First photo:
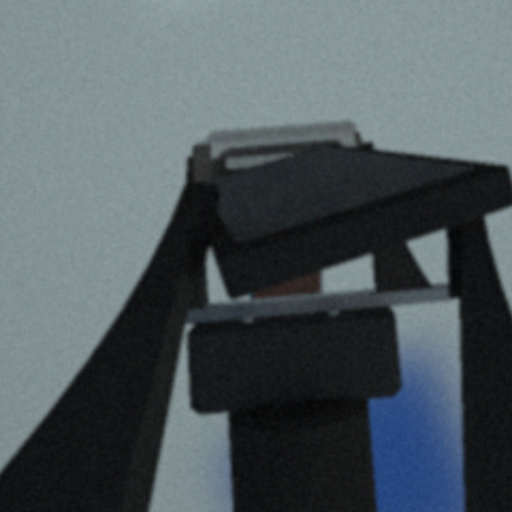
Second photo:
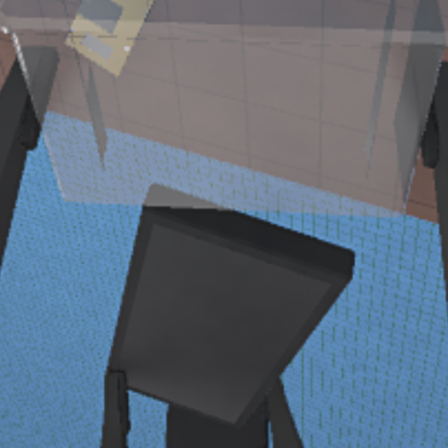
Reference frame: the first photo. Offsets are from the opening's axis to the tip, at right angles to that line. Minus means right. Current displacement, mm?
2.9 mm

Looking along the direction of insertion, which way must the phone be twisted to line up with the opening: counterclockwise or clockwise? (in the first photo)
clockwise

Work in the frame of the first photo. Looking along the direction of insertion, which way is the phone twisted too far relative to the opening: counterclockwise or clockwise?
counterclockwise

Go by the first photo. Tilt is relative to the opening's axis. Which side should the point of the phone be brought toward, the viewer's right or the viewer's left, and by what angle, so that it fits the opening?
The viewer's right, 12°

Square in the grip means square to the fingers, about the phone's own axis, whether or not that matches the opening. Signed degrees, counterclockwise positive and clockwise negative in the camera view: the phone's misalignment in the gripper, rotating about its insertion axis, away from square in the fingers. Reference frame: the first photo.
18°

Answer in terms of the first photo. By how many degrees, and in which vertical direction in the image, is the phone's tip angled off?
3° down

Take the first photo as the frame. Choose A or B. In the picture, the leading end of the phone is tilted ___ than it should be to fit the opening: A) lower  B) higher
A

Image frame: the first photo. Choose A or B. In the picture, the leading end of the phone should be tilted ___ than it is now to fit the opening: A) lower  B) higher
B

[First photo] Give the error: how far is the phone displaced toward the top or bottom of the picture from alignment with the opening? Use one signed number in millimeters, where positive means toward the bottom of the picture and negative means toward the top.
-1.6 mm

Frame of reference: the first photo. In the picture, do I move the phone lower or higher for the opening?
Move it lower in the picture.
